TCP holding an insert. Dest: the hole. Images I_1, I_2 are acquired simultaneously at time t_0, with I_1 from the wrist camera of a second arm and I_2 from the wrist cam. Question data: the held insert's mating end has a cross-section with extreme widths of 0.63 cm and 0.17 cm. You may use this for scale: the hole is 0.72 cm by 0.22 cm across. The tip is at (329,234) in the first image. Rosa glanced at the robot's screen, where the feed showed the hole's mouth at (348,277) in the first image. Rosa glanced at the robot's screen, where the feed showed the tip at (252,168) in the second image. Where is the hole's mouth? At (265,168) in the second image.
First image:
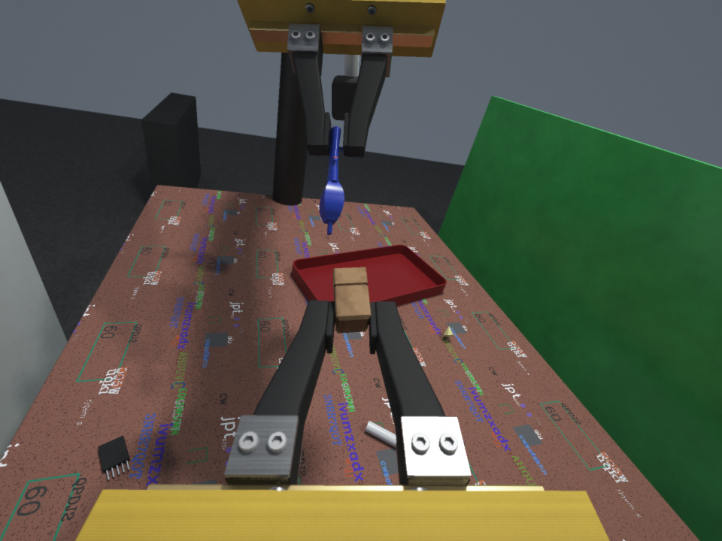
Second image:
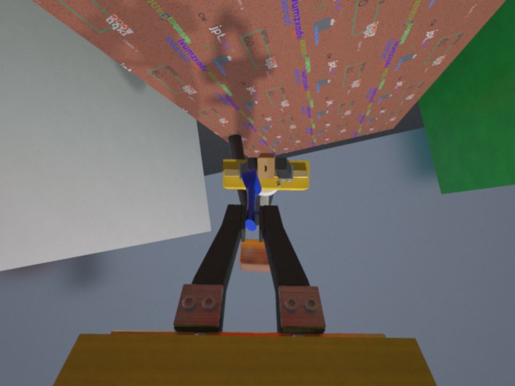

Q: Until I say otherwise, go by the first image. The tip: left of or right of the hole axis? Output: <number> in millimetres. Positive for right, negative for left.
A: -8.2
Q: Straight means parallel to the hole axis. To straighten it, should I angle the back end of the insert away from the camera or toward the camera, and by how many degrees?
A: Away from the camera, 20 degrees
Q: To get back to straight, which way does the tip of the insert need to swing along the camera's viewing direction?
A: Toward the camera
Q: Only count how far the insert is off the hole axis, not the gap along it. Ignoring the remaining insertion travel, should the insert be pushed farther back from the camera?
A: No.
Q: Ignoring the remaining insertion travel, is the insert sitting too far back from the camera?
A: Yes.
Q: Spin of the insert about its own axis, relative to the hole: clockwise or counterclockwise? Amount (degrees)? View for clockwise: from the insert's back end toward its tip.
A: Can't tell exactly from this view: probably between 1 degree clockwise and 34 degrees counterclockwise. I'd look again from closer, or from another side.
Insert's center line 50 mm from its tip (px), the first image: (334,147)
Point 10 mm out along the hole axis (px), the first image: (347,259)
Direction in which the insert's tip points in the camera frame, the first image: [-0.04, 0.99, -0.15]
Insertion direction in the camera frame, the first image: [0.09, 0.88, -0.47]
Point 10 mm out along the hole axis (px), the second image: (264,171)
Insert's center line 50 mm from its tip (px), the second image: (251,214)
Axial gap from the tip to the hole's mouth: 30.6 mm
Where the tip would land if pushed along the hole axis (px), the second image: (257,160)
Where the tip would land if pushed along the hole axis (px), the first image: (332,285)
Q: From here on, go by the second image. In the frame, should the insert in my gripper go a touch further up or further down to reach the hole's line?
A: down
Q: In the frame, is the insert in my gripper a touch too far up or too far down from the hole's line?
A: up
